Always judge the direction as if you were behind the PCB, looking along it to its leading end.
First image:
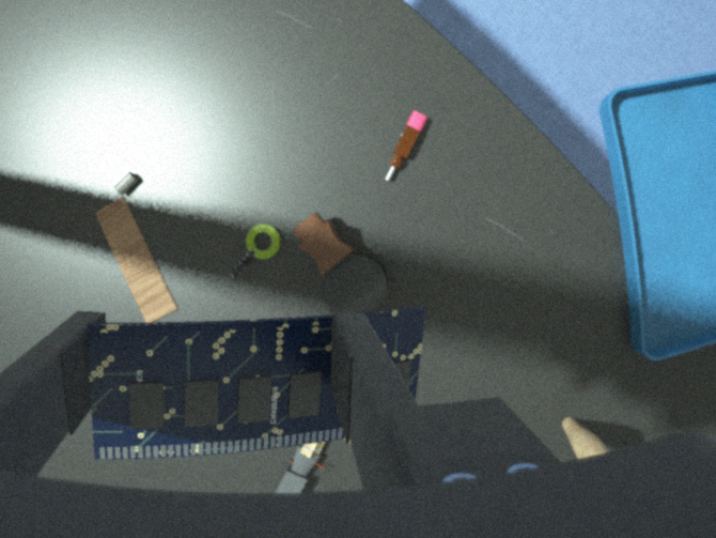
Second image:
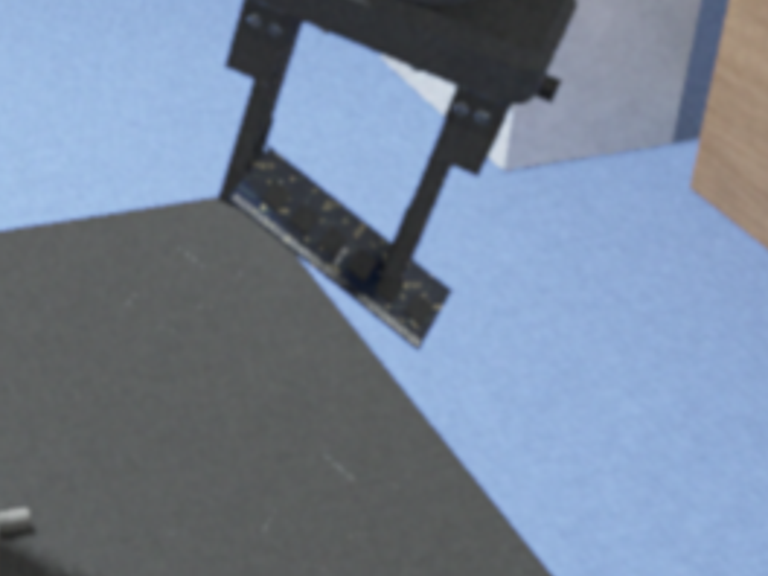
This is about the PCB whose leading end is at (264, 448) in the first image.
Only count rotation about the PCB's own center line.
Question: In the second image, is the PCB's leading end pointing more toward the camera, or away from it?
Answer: toward
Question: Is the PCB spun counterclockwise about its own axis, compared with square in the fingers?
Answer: yes
